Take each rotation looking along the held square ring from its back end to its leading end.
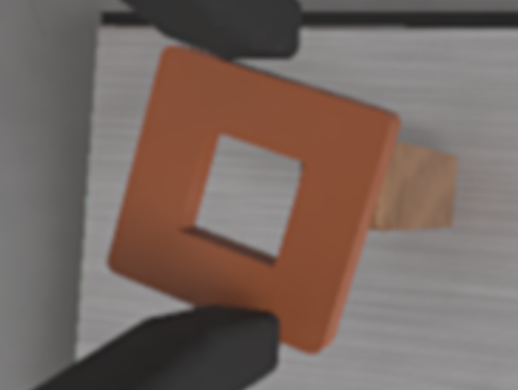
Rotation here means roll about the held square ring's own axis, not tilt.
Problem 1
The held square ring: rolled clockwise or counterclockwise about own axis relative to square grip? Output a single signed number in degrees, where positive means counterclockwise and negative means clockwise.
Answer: -15.2
